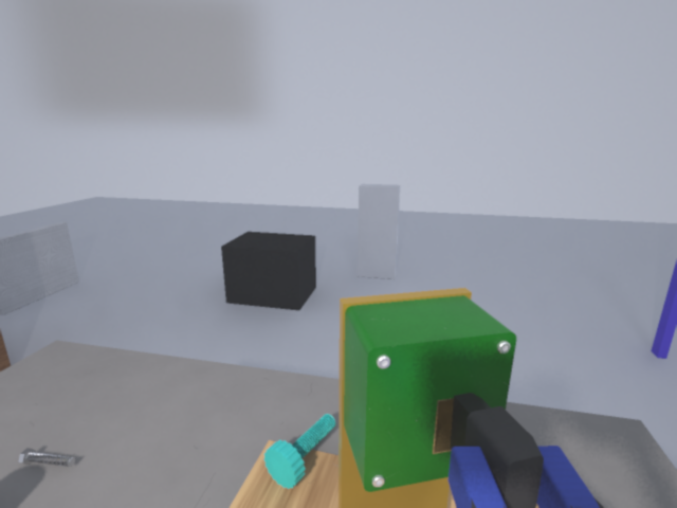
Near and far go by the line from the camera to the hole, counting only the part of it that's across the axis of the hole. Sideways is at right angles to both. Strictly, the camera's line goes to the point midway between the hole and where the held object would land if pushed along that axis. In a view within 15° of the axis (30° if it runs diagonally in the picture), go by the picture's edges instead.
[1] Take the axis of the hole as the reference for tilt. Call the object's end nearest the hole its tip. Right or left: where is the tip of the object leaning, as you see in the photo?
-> left
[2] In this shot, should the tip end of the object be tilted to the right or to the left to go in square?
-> It should be tilted to the right.
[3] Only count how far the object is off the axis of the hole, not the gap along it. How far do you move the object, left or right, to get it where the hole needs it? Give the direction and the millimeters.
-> 5.9 mm left
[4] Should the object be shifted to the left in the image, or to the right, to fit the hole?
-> It should be shifted to the left.
